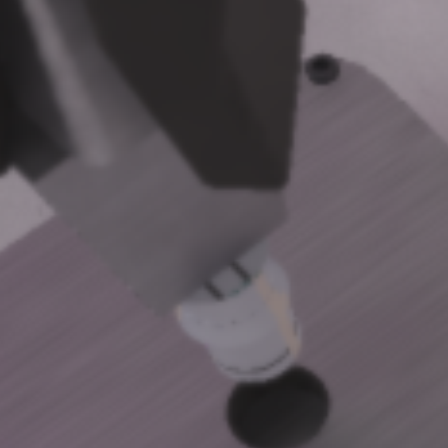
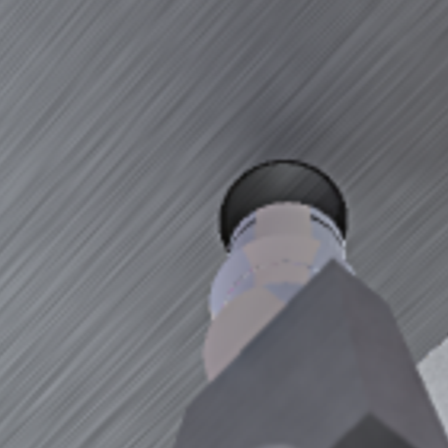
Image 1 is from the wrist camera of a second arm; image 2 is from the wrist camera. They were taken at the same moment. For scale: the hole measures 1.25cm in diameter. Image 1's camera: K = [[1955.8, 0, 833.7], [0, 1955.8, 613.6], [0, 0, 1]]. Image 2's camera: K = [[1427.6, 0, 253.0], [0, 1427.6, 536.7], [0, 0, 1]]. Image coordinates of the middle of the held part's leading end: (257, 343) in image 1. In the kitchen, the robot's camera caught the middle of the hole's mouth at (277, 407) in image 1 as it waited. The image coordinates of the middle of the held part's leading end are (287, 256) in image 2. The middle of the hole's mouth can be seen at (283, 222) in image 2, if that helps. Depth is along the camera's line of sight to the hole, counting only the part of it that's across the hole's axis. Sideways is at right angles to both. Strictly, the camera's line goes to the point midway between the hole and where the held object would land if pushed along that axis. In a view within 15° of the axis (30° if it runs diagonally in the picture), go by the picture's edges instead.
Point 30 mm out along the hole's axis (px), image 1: (220, 282)
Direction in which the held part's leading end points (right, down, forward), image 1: [0.01, 0.40, 0.92]
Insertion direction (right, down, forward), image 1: [-0.03, 0.40, 0.92]
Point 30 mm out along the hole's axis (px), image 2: (292, 355)
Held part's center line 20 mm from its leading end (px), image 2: (284, 353)
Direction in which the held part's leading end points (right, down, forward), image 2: [0.03, -0.58, 0.81]
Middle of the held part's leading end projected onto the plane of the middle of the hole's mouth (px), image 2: (283, 205)
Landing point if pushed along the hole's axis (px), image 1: (280, 395)

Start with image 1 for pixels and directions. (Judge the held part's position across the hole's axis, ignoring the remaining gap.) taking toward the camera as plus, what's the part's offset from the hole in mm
-1.7 mm

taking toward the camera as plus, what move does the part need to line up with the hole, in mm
+1.7 mm

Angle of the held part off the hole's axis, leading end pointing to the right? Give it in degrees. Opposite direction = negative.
2

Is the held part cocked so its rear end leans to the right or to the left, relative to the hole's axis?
Left
